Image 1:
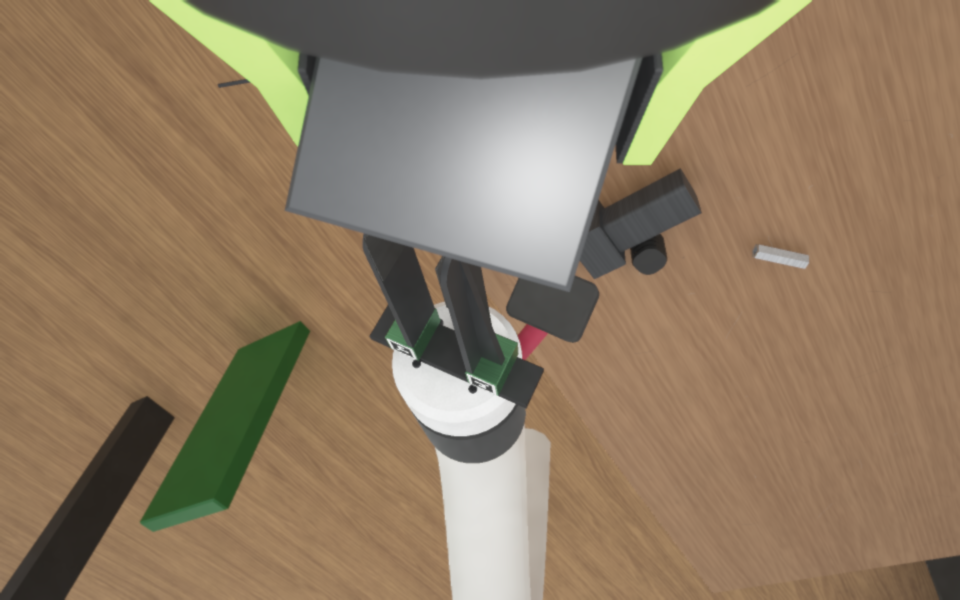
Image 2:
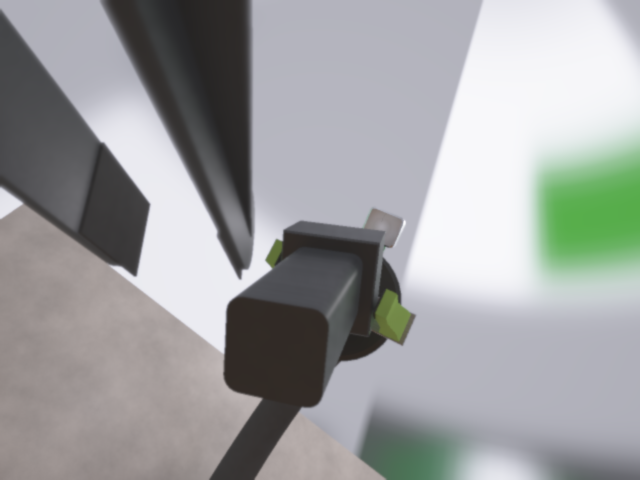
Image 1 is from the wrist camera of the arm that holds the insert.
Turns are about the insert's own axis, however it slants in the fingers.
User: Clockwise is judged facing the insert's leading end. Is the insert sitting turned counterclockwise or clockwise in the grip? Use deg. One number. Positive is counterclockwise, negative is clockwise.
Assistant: 15

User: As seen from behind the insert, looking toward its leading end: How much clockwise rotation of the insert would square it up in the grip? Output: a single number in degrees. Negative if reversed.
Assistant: -15

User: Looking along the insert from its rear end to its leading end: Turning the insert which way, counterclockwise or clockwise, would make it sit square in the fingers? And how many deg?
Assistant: 15 degrees counterclockwise
